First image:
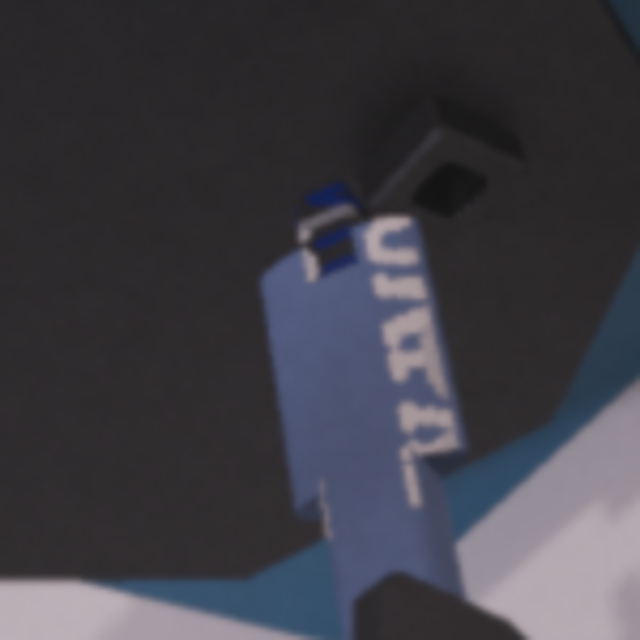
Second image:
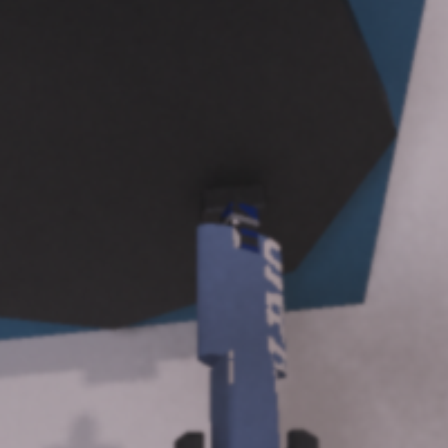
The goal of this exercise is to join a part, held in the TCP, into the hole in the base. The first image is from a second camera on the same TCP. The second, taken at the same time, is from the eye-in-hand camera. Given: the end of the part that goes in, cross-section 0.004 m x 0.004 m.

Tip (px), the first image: (327, 189)
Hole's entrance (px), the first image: (449, 191)
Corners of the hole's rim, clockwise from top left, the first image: (445, 159), (492, 181), (453, 222), (406, 202)
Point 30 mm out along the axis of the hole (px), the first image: (564, 520)
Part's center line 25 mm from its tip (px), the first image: (384, 502)
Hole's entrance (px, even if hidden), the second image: (235, 228)
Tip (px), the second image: (238, 203)
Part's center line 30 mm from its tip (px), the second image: (243, 416)
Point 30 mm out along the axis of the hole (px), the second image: (264, 420)
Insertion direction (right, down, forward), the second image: [-0.11, -0.85, 0.51]
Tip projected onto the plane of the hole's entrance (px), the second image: (233, 170)
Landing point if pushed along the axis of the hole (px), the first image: (311, 135)
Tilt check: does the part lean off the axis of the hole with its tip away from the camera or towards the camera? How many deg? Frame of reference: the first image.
Towards, 3.3°
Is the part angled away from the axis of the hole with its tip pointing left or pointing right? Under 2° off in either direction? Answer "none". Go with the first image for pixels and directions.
Right
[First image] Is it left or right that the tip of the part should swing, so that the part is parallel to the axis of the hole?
Left
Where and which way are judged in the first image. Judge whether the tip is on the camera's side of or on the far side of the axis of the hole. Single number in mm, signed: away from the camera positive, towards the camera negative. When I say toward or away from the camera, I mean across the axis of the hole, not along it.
-9.5
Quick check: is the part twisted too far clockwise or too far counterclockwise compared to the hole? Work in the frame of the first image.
clockwise
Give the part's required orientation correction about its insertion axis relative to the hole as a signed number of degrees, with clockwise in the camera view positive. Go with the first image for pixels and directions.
-26.3°
